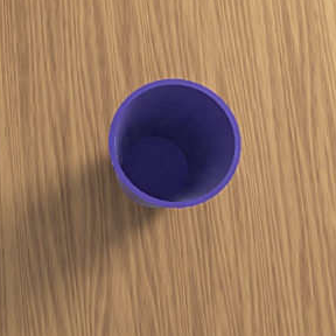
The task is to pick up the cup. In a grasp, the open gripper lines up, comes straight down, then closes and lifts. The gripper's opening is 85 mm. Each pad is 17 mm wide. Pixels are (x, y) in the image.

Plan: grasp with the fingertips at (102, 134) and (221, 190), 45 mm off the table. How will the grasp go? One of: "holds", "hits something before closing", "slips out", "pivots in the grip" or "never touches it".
holds
